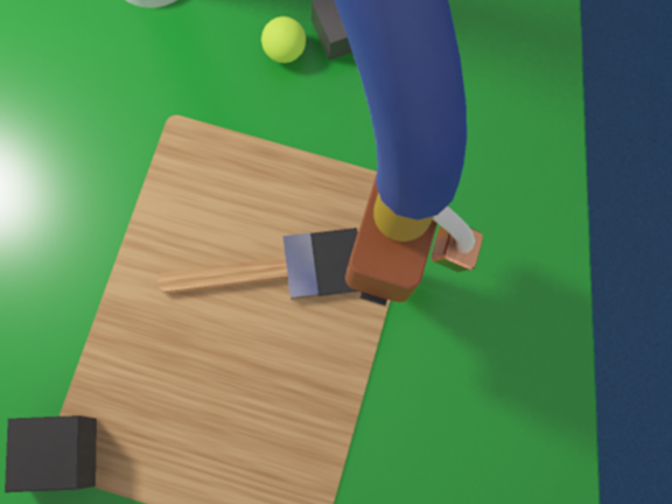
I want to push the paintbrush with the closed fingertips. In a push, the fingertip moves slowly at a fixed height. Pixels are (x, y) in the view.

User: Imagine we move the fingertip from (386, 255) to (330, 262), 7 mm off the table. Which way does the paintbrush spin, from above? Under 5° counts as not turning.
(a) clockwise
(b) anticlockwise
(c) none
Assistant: c
